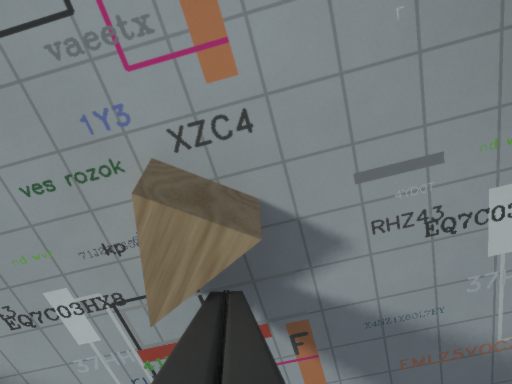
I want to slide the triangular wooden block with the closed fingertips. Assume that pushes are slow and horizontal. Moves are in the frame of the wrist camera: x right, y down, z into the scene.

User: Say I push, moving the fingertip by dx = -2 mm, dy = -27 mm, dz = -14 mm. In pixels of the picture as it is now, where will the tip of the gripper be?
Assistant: (219, 237)

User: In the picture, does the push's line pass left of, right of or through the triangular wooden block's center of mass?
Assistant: Right of it

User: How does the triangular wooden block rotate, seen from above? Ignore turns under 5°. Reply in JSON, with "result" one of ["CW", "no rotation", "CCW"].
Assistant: {"result": "CCW"}

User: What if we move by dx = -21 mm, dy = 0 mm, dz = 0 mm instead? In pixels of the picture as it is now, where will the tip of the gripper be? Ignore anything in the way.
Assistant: (168, 308)

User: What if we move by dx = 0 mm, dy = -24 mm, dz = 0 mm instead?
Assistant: (227, 239)
